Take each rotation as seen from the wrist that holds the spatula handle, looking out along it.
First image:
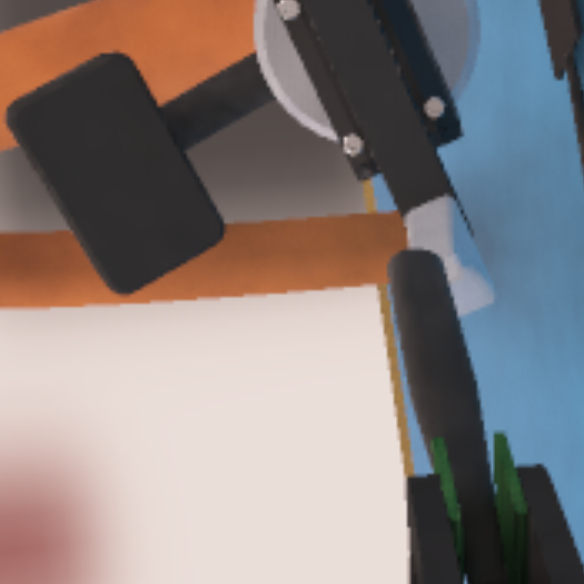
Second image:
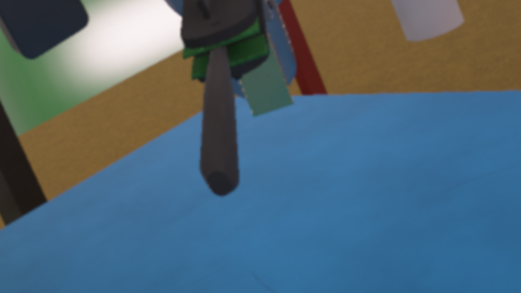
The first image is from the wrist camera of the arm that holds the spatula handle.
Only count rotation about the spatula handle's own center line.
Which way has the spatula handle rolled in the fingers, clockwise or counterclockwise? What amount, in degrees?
Clockwise, 5°
